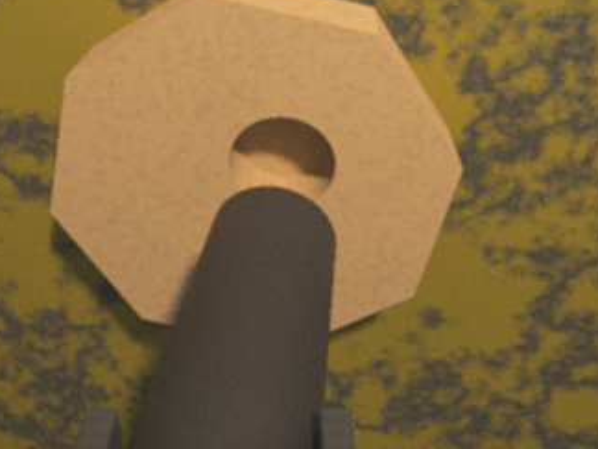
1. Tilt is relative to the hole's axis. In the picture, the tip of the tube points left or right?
right

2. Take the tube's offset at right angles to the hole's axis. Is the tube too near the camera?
No
